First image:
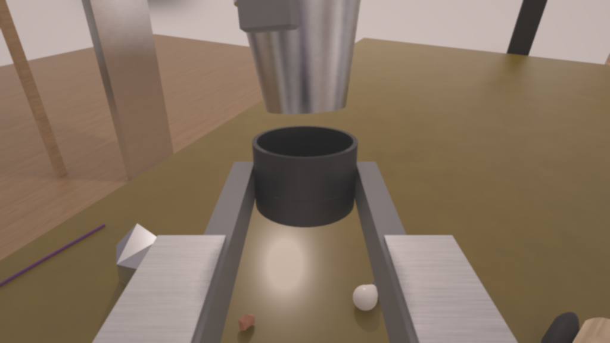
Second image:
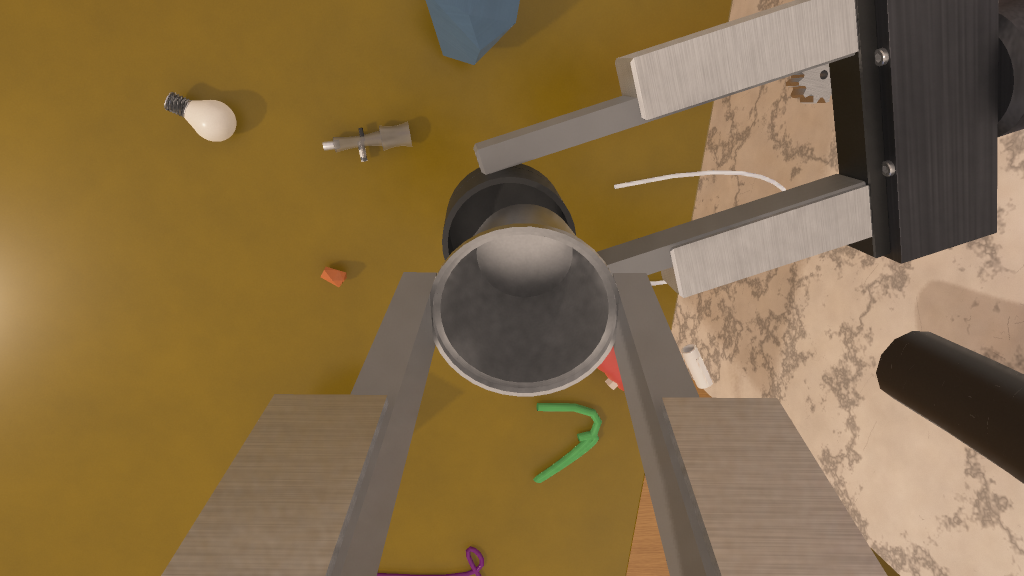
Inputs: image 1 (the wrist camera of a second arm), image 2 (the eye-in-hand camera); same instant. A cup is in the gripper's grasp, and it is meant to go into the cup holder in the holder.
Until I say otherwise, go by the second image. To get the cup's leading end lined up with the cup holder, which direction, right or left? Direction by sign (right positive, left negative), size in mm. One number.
-3.6

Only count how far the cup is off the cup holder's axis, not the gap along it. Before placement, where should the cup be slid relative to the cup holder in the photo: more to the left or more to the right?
It should be slid more to the left.

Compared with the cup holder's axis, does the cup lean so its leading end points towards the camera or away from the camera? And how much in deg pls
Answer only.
4 degrees towards

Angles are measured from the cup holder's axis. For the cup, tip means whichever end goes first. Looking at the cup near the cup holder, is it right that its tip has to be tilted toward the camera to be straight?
No

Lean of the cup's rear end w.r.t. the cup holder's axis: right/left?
left

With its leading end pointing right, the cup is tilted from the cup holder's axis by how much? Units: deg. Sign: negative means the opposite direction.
5

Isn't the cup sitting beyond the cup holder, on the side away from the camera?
No

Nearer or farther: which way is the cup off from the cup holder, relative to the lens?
Nearer
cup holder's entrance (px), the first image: [305, 139]
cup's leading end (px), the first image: [305, 108]
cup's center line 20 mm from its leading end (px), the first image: [302, 47]
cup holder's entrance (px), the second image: [509, 244]
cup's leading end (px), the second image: [524, 253]
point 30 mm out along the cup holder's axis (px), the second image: [516, 280]
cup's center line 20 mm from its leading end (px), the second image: [524, 285]
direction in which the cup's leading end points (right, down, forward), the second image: [0.02, -0.44, 0.90]
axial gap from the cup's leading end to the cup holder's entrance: 12.8 mm
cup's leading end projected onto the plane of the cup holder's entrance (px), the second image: [521, 239]
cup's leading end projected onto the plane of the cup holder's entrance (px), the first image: [305, 142]
